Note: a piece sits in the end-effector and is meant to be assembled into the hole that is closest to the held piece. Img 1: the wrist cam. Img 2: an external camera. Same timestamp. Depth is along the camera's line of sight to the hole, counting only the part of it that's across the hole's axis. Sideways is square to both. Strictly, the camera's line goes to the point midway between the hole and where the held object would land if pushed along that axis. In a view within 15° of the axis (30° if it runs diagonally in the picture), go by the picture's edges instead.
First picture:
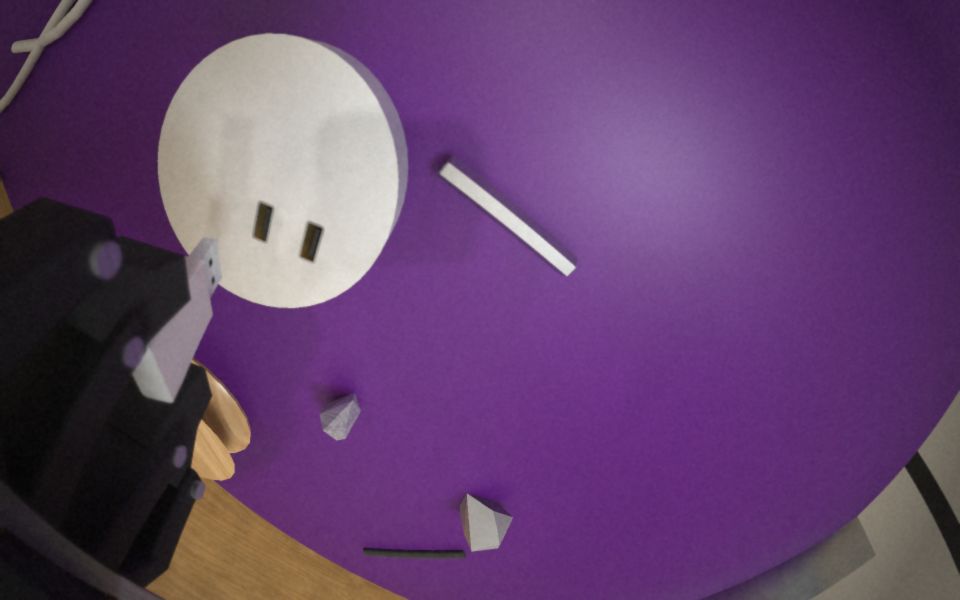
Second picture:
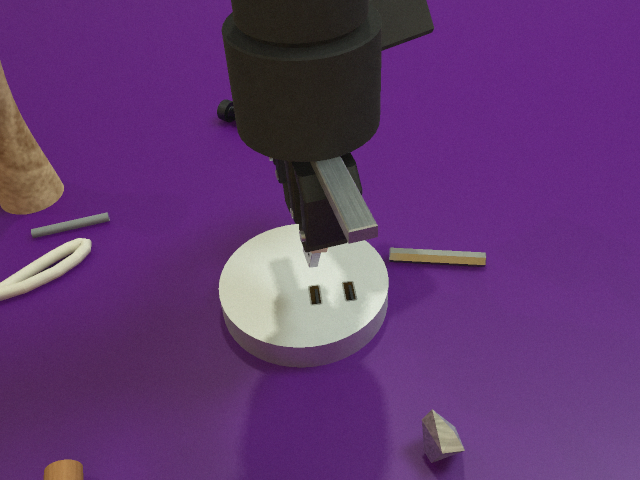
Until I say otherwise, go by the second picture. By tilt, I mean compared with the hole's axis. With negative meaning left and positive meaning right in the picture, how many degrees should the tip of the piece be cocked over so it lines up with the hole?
12°

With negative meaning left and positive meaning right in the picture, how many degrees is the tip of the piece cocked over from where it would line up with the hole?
-12°

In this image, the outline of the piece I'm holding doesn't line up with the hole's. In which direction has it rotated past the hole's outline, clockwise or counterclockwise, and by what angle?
Counterclockwise, 9°.

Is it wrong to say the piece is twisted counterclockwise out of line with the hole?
No

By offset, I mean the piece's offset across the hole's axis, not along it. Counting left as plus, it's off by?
1 mm

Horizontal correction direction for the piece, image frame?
right
